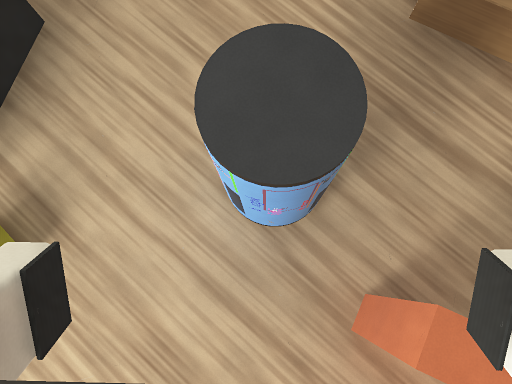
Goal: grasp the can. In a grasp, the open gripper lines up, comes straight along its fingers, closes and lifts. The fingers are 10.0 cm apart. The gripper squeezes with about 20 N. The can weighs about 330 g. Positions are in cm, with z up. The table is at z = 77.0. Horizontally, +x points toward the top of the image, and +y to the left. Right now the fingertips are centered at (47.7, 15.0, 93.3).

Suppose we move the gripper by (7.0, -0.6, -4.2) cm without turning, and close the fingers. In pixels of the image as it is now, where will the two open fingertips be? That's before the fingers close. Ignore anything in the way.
(151, 97) and (412, 98)

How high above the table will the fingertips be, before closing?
12.1 cm

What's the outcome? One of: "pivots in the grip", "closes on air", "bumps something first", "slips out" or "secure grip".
secure grip
